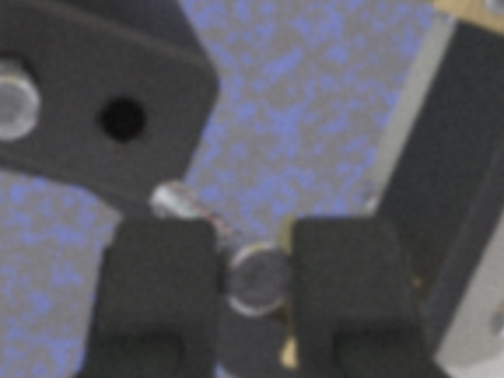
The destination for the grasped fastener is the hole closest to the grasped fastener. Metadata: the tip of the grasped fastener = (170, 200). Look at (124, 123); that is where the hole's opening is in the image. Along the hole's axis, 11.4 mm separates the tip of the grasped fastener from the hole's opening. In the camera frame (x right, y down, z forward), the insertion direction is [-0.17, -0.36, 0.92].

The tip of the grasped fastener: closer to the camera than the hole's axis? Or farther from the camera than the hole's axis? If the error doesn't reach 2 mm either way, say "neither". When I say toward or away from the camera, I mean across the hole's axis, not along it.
Farther
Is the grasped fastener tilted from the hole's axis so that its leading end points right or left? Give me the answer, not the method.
Left
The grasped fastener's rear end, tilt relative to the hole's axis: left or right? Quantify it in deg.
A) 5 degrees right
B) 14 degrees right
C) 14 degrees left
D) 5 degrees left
B
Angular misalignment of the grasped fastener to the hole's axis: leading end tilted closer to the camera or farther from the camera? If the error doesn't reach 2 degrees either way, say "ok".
ok
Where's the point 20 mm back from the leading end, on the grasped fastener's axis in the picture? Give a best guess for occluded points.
(248, 268)
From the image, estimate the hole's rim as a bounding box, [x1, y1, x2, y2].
[100, 100, 147, 145]
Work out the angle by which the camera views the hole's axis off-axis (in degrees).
18 degrees
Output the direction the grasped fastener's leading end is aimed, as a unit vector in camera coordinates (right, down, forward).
[-0.39, -0.28, 0.87]
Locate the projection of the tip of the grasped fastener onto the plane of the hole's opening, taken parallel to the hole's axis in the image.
(160, 162)
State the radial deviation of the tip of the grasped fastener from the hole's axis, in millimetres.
5.9 mm
